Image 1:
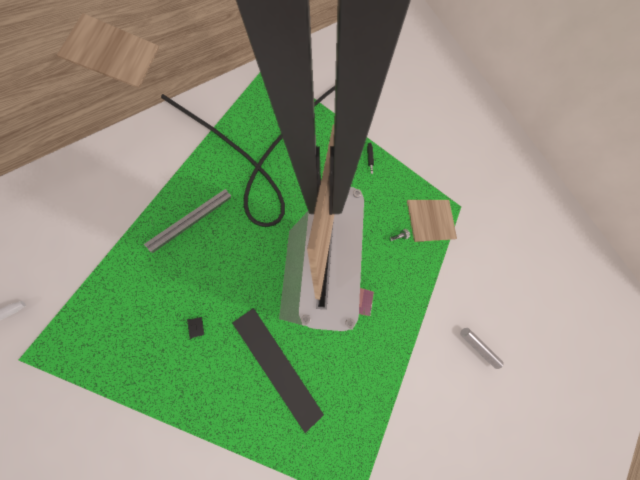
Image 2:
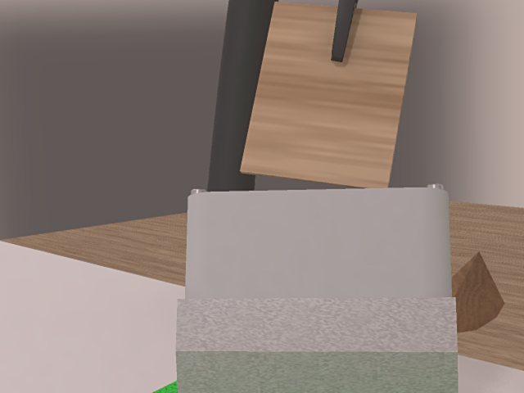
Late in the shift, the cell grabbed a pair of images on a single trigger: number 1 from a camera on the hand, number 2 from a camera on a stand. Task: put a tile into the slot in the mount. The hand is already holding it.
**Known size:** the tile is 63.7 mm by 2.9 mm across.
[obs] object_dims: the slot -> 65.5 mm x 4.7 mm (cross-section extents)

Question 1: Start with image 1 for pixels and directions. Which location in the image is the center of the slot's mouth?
[325, 259]
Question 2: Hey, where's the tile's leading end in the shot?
[325, 253]
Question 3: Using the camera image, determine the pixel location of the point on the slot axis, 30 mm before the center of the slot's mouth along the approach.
[324, 250]
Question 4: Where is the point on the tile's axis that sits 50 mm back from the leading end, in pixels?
[325, 216]
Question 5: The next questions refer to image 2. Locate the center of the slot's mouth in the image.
[305, 202]
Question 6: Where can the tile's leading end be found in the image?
[312, 181]
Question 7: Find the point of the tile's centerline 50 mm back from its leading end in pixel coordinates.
[333, 72]
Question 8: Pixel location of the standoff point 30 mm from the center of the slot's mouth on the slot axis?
[305, 134]
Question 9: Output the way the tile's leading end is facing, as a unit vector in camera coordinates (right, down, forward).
[-0.19, 0.96, -0.21]
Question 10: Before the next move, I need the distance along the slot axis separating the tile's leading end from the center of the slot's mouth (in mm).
9 mm
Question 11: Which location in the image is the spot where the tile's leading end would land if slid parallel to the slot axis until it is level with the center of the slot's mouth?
[312, 201]
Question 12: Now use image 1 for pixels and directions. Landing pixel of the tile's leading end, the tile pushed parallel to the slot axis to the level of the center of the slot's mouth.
[325, 256]
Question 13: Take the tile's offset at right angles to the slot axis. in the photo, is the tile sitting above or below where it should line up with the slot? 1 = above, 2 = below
1
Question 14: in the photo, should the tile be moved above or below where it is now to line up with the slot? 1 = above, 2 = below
2
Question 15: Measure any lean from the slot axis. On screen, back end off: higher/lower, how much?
Higher, 10°
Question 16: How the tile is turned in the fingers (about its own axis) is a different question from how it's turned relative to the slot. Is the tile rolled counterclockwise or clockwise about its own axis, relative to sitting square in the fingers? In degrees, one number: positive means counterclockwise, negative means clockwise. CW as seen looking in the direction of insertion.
-10
